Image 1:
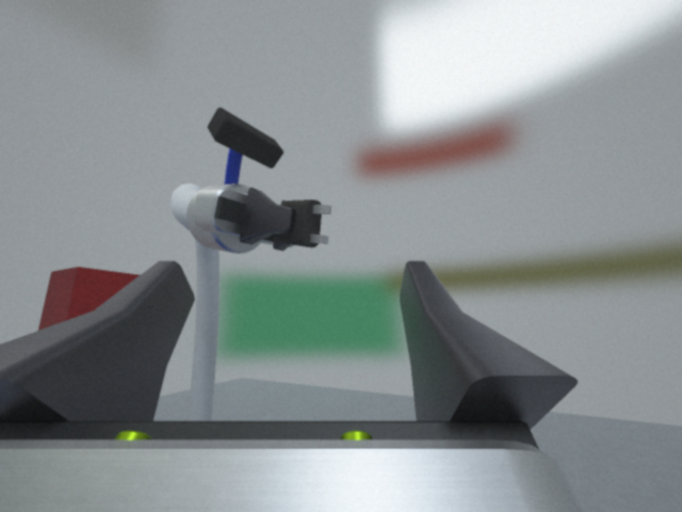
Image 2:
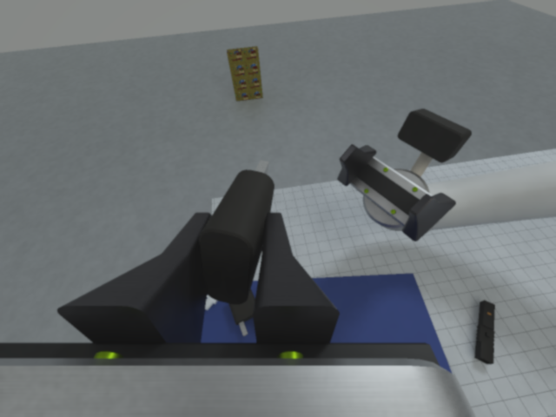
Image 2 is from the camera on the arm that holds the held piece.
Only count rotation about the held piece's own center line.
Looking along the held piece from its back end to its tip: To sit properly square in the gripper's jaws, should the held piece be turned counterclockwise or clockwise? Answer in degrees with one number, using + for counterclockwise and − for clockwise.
8
